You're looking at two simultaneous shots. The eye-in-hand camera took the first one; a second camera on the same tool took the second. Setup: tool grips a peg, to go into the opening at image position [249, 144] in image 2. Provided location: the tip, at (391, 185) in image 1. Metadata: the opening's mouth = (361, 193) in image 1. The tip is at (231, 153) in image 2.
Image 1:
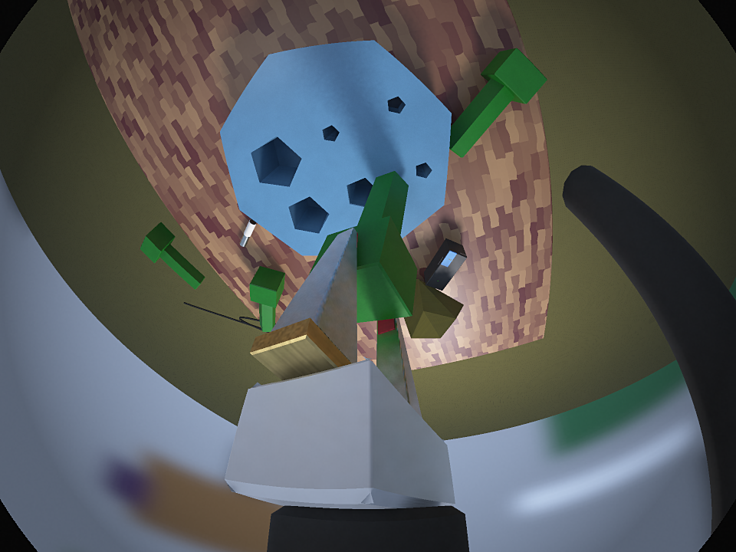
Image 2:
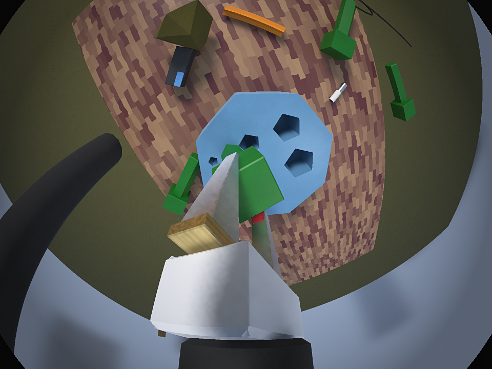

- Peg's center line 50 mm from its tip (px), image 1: (382, 218)
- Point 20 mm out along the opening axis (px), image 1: (359, 202)
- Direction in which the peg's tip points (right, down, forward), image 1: [0.20, -0.73, 0.66]
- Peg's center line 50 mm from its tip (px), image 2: (236, 164)
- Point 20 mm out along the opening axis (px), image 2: (251, 149)
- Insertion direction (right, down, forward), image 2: [-0.07, -0.53, 0.85]
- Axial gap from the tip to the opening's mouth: 5 mm
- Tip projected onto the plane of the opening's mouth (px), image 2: (231, 151)
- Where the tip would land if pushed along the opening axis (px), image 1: (391, 183)
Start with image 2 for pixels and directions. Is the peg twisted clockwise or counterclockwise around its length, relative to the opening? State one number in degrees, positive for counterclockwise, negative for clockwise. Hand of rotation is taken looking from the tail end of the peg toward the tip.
2
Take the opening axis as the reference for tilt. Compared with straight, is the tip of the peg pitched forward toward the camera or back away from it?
The tip is pitched back away from the camera.
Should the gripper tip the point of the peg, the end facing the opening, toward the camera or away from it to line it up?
Toward the camera
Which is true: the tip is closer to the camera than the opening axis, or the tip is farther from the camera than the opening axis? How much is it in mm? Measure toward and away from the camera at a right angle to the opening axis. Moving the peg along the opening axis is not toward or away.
Farther, 8 mm
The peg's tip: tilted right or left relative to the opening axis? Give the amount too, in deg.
Left, 8°
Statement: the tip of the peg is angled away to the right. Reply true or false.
false
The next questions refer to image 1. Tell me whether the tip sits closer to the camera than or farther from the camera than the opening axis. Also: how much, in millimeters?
Closer, 13 mm
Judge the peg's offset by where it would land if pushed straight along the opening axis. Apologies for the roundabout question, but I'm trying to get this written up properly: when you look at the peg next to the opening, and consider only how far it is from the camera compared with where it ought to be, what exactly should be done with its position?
Move it farther from the camera
